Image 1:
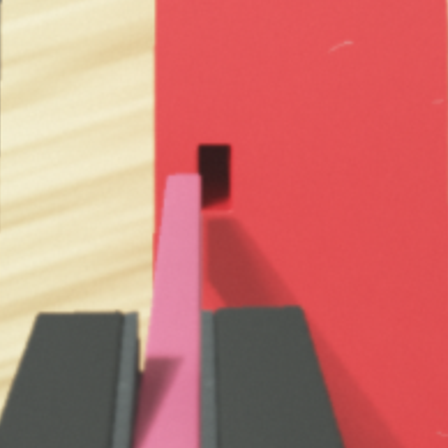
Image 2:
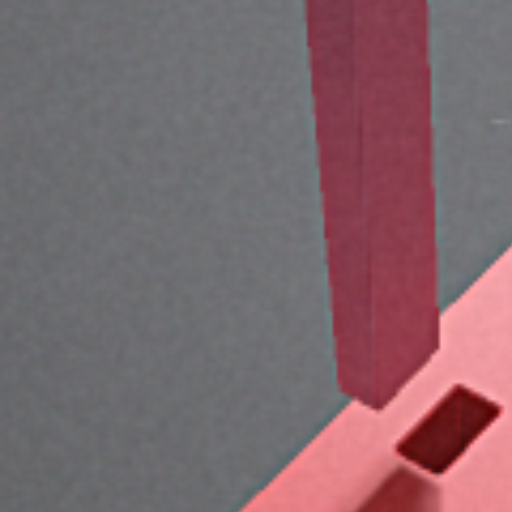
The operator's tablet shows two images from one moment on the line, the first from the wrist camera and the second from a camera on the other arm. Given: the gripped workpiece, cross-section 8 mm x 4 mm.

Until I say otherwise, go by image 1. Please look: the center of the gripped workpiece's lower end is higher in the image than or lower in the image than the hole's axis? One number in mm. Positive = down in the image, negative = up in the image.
+2.3
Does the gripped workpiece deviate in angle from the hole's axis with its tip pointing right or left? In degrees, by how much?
0°
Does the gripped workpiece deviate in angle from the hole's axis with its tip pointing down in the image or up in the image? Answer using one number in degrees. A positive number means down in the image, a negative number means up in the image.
-1
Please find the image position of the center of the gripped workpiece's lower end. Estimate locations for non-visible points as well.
x=184, y=208
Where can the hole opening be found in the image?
x=214, y=178
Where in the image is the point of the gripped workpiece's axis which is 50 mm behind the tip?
x=177, y=346
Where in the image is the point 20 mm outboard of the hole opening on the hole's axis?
x=216, y=211
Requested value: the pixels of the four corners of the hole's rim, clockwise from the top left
x=197, y=144, x=231, y=144, x=231, y=211, x=197, y=211
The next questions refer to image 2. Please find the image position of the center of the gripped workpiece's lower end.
x=389, y=367
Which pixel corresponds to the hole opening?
x=448, y=429
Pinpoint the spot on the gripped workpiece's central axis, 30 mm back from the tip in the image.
x=370, y=64
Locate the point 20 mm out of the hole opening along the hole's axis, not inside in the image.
x=444, y=245
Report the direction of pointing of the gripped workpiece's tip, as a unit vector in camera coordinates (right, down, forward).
[0.05, 0.70, 0.71]
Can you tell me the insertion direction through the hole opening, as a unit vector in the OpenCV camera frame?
[0.04, 0.71, 0.70]
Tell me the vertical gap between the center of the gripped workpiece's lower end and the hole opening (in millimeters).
6.8 mm
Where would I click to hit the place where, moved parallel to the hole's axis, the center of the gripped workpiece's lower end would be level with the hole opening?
x=392, y=426
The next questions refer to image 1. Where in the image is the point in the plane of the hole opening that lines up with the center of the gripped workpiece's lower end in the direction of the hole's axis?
x=185, y=197
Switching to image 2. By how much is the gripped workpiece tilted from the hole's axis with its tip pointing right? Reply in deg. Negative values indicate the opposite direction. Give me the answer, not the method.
0
